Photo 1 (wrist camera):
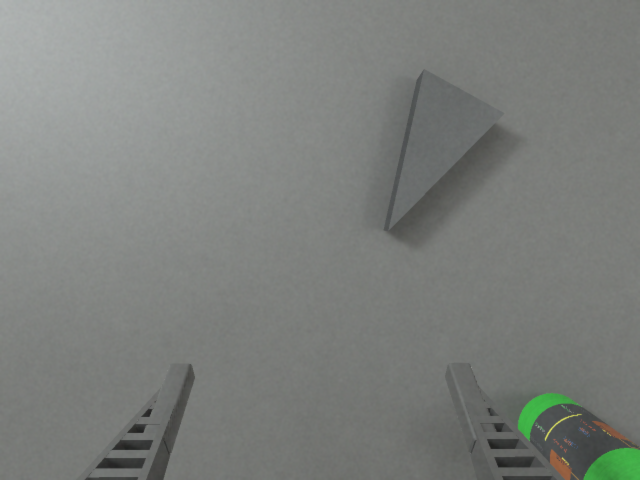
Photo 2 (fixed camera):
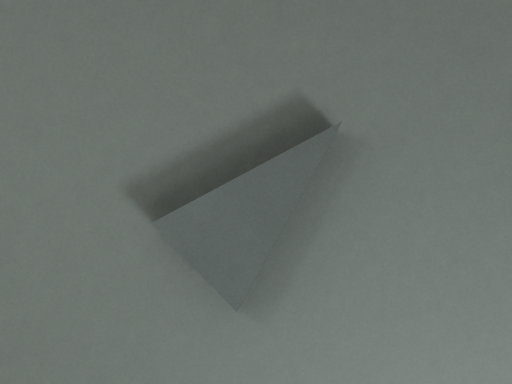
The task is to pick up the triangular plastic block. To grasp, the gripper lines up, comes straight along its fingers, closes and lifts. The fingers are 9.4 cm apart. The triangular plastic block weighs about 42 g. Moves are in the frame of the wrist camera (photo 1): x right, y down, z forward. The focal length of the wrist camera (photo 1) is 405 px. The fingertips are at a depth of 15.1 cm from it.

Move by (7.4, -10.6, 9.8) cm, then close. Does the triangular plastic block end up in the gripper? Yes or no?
Yes

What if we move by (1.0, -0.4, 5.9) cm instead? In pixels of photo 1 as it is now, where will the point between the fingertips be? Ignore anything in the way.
(338, 325)

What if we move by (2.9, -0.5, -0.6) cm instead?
(402, 362)
